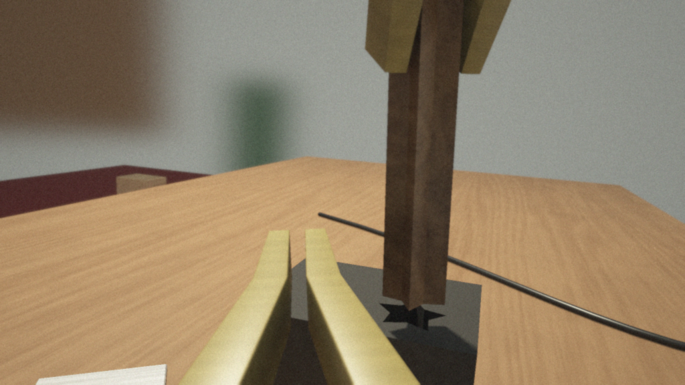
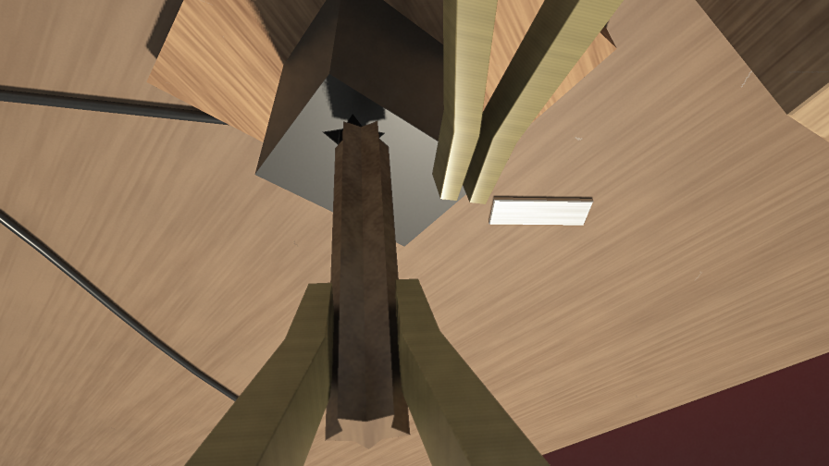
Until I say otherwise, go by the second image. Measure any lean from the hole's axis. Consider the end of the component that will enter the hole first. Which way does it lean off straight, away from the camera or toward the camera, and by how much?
Away from the camera, 2°
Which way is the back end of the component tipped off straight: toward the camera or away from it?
The back end is tipped toward the camera.
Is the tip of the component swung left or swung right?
It's swung left.
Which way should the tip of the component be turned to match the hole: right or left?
Right
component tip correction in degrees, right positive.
3
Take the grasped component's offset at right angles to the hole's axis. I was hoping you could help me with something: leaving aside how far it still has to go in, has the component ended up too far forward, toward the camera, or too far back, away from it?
forward
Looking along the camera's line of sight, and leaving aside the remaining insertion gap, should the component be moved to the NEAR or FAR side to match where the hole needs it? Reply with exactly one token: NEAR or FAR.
FAR
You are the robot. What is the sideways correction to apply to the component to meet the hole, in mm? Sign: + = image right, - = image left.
-2 mm
